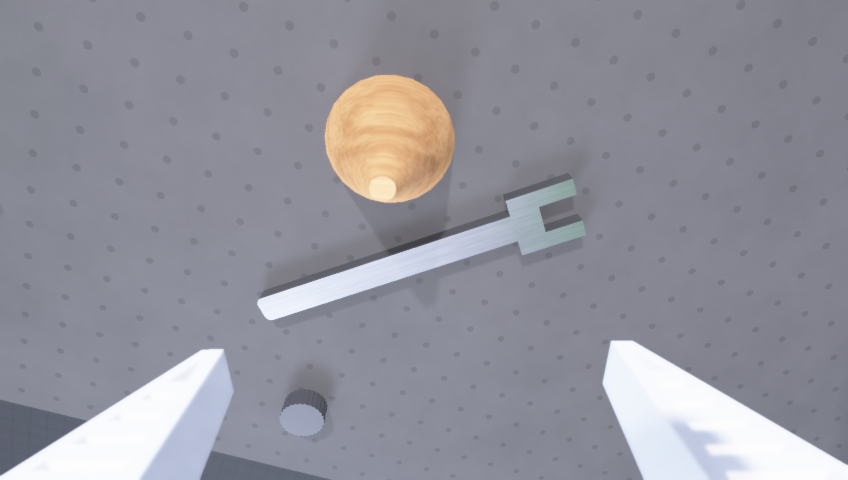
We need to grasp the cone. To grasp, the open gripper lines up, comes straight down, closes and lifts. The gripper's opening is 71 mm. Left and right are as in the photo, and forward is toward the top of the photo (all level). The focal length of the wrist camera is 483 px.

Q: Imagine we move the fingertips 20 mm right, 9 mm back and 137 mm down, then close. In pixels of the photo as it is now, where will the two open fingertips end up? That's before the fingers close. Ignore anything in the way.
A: (381, 177) and (539, 174)

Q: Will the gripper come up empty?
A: Yes
